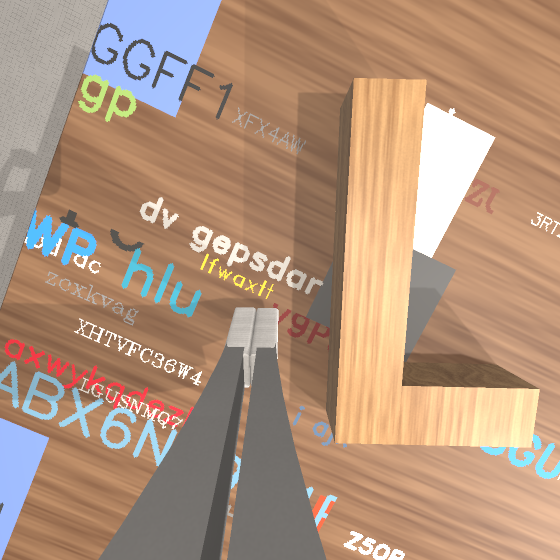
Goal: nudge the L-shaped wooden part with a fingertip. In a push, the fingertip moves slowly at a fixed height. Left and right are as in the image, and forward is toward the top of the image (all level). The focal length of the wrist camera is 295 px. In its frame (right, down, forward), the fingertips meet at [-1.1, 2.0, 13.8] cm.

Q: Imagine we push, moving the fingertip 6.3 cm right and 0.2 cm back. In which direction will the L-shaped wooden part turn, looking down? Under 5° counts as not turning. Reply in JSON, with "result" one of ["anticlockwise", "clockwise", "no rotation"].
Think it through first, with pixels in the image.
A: The push goes from [256, 322] to [391, 325].
In the image, it goes mostly right.
The center of mass is at [392, 310]. Projected to the push's height, it's at [388, 308].
The push's line passes below the center of mass.
Pushing right, below the center of mass, turns it counterclockwise.
Answer: {"result": "anticlockwise"}
